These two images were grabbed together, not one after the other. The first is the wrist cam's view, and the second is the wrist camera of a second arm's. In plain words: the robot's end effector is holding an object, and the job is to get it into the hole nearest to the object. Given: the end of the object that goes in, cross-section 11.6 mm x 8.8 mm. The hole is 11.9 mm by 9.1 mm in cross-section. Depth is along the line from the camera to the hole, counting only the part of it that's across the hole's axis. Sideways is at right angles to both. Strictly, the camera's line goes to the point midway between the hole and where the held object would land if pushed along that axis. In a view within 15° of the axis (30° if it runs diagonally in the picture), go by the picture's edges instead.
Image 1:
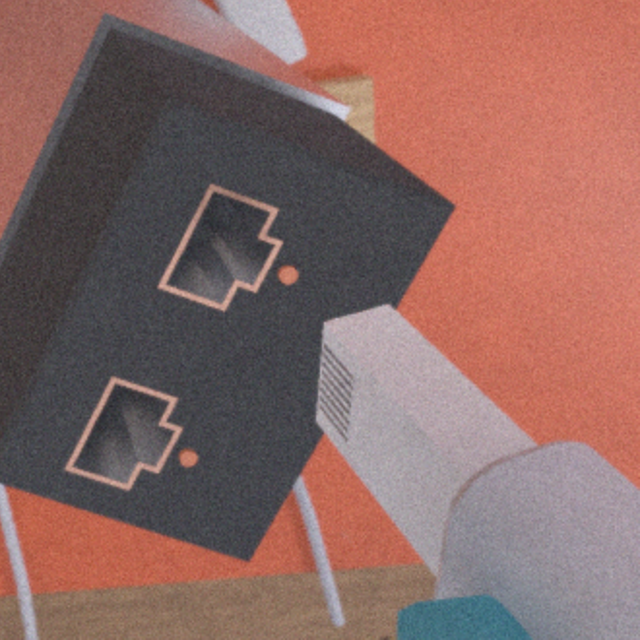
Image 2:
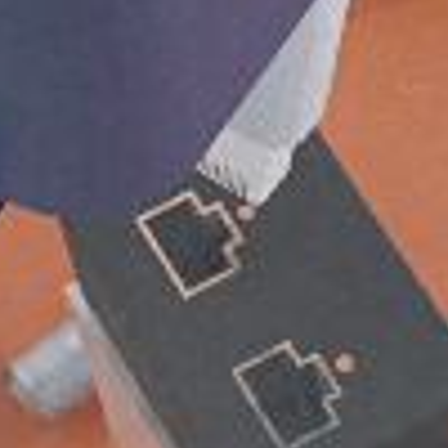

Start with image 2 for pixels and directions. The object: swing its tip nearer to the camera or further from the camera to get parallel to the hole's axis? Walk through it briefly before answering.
Tip at (233, 165)
10 mm back along its center line: (242, 117)
If it were straight, that would be at (226, 123)
The difference has a component of 3.6 px further from the camera
At about 7.25 px/mm, that's 3.6 / 7.25 = 0.5 mm
Its tail end leans asin(0.5 / 10) = 3° that way, so its tip points nearer to the camera
So: further
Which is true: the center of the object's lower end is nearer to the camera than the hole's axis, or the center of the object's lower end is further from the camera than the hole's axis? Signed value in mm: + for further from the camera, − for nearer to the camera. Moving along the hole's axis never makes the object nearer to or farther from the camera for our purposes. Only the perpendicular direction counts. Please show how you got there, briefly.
Image 2: tip at (233, 165), hole at (188, 243)
Image 1: tip at (350, 361), hole at (217, 248)
Let g be the gap along the axis, d the offset away from image 2's camera, and s the offset to the right in image 2
s ≈ 7.4 mm
In image 2 it looks 8.2 mm out along the axis: 0.49 g + 0.87 d - 0.02 s = 8.2
In image 1 it looks 13.1 mm out along the axis: 0.64 g - 0.2 d + 0.74 s = 13.1
Solving: g = 12.7 mm, d = 2.5 mm
So: +2.5
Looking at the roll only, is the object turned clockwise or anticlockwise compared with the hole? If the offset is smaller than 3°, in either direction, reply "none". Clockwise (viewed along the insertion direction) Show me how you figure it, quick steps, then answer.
Across its tip, its midline runs from (194, 142) to (273, 189)
Matched to the hole, that would run from (211, 130) to (257, 201)
So it's rolled about 28° anticlockwise
So: anticlockwise
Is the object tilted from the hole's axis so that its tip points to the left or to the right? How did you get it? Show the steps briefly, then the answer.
Tip at (233, 165)
10 mm back along its center line: (242, 117)
If it were straight, that would be at (226, 123)
The difference has a component of 16.4 px to the right
At about 8.39 px/mm, that's 16.4 / 8.39 = 2.0 mm
Its tail end leans asin(2.0 / 10) = 12° that way, so its tip points to the left
So: left
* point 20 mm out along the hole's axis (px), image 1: (319, 402)
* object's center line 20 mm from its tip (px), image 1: (580, 618)
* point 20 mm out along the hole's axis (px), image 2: (170, 163)
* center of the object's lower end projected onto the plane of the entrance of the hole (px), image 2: (242, 215)
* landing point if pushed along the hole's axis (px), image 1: (281, 272)
